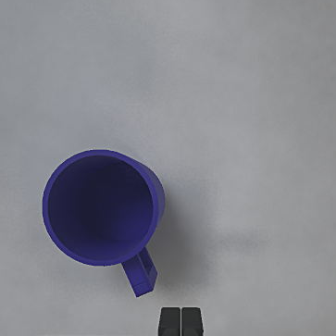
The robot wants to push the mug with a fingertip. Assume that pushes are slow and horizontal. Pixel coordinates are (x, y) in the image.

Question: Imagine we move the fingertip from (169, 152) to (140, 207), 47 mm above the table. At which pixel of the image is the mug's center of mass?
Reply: (118, 211)

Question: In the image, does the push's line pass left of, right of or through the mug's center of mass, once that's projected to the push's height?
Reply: Right of it

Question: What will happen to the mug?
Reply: It slides, and turns clockwise by about 20° (seen from above).
